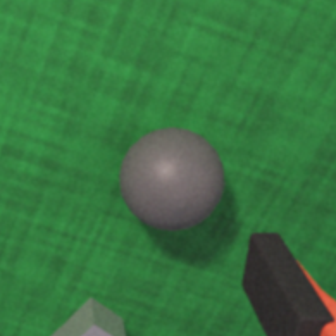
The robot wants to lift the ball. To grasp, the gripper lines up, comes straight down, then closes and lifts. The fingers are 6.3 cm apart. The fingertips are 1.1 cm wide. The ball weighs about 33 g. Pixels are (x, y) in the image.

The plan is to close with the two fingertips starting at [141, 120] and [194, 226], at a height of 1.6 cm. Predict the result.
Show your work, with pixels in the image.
Way in: clear.
The fingers overlap it by 3.2 cm from their tips.
Width at the pads: 4.6 cm
Once gripped, the pads press on it head-on.
Weight: about 33 g
Center of mass: [171, 179], 0.0 cm horizontally from the middle of where it's gripped
The pads can hold that.
Answer: It's held firmly, and lifts cleanly.
